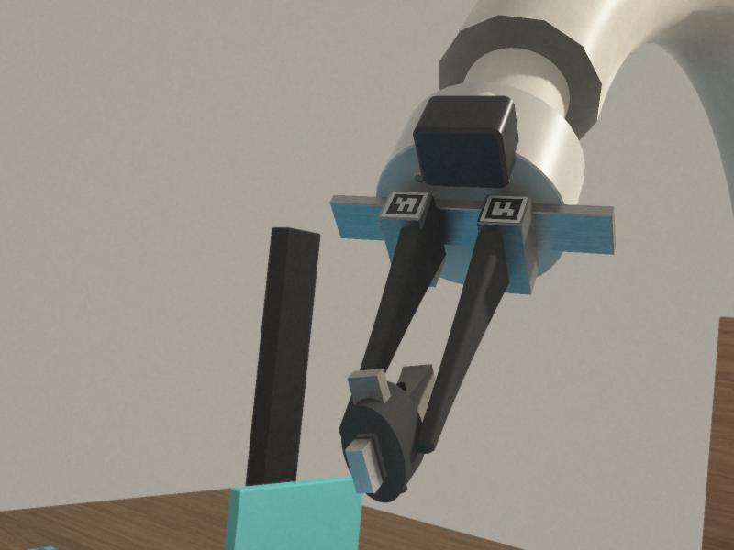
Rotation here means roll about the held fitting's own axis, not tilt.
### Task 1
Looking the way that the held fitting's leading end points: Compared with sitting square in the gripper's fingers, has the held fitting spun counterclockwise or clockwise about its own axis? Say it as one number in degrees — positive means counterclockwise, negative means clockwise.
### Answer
-12
